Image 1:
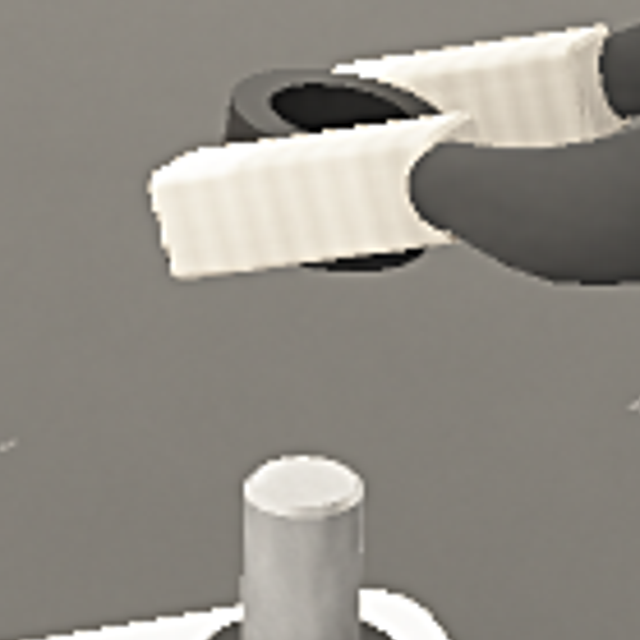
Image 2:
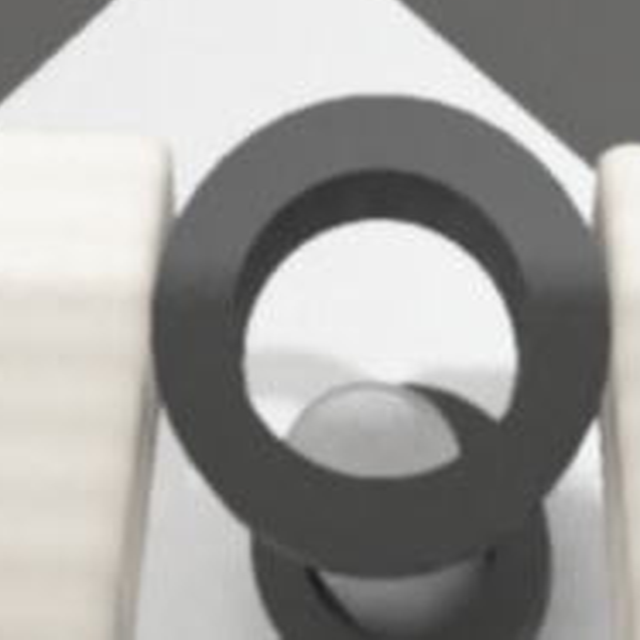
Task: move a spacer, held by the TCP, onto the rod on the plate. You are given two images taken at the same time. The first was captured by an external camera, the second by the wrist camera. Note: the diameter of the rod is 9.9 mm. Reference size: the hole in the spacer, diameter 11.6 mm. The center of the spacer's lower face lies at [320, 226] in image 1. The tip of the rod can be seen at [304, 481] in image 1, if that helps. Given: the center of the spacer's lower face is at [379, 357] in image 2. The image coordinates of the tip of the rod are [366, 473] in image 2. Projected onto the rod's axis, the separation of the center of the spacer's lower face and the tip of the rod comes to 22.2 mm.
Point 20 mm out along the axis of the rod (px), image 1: [307, 265]
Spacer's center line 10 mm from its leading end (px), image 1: [340, 114]
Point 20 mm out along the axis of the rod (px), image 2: [318, 378]
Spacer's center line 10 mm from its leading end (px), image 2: [380, 318]
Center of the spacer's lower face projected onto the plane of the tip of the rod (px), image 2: [422, 466]
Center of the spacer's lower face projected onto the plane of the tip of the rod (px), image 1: [316, 465]
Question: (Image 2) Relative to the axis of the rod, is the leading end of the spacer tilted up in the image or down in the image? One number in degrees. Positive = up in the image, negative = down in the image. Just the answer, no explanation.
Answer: 6
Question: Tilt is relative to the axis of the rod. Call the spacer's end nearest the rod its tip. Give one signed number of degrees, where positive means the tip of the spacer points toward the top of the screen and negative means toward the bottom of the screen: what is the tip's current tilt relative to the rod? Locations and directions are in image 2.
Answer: 6
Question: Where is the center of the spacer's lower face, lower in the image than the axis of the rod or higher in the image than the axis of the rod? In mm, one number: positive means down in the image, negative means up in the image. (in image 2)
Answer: 0
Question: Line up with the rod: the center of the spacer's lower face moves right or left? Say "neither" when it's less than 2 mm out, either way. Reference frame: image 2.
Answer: Left
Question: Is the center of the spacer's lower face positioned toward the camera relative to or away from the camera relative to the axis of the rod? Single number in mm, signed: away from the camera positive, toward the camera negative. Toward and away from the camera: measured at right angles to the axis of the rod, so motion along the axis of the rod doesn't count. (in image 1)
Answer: 3
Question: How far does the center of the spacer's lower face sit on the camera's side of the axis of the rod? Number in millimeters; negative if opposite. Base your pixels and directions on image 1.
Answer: -3
